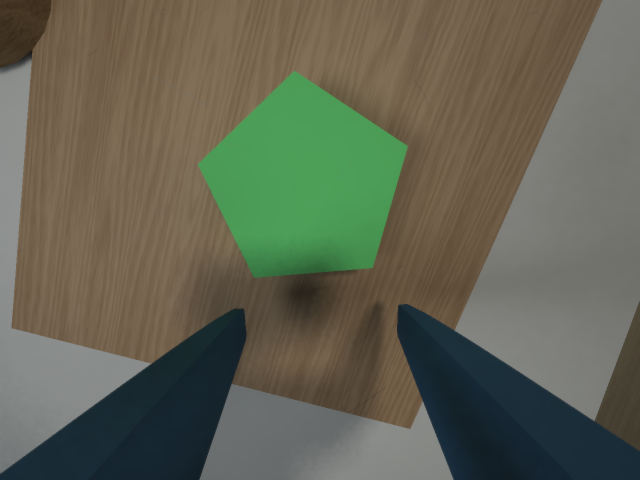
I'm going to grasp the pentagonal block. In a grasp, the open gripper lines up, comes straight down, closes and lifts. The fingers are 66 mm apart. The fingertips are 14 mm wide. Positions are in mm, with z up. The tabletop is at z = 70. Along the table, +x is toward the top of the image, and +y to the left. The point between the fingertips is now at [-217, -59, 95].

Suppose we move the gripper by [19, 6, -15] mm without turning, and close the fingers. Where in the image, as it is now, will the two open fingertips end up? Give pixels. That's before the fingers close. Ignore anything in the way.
[238, 269] and [379, 266]

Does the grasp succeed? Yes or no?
Yes

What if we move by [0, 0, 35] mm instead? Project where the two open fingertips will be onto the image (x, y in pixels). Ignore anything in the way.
[217, 378] and [428, 373]

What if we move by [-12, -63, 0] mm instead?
[388, 347] and [536, 344]

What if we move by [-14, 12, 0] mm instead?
[219, 350] and [367, 347]

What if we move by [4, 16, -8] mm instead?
[213, 306] and [357, 302]
